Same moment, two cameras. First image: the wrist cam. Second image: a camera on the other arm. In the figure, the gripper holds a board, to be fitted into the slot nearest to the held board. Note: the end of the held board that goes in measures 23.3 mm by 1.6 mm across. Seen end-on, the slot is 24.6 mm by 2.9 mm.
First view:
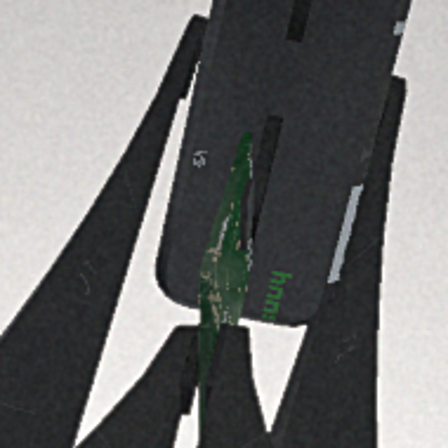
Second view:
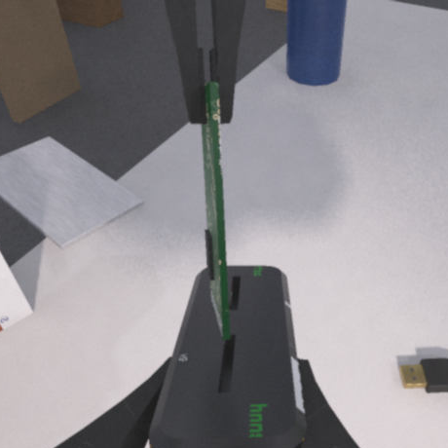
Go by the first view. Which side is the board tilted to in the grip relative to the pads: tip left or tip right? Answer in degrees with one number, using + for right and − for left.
0
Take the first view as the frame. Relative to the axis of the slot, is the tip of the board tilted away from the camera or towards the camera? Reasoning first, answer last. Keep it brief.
If it were straight, the board would be seen about 25° from end-on
It's seen about 21° from end-on
Its tail end leans 25 - 21 = 4° towards the camera, so its tip points away from the camera
Answer: Away
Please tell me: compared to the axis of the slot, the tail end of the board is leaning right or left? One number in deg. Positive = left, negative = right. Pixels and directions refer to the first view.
2
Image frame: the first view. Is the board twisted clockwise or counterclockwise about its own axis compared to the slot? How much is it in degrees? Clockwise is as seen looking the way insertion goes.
12° counterclockwise
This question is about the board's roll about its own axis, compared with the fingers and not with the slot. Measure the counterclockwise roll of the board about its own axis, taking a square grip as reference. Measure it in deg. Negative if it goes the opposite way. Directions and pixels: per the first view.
0
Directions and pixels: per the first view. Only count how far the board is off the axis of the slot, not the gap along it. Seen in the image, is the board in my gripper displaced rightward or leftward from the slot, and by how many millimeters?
Leftward, 1.7 mm
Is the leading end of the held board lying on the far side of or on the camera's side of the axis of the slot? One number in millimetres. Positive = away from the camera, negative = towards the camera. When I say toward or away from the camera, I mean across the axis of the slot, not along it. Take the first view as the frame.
-1.3
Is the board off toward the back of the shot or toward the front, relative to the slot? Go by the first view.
Toward the front
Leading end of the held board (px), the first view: [246, 200]
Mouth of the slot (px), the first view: [260, 180]
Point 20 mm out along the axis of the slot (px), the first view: [253, 232]
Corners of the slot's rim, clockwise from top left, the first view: [267, 114], [283, 117], [253, 244], [237, 241]
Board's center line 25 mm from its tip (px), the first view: [231, 262]
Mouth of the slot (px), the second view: [227, 360]
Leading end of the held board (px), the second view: [219, 317]
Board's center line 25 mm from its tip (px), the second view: [214, 218]
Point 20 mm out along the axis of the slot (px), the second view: [226, 288]
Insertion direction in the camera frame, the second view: [-0.05, 0.94, 0.33]
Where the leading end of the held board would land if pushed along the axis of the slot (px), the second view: [220, 358]
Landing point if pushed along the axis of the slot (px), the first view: [251, 172]
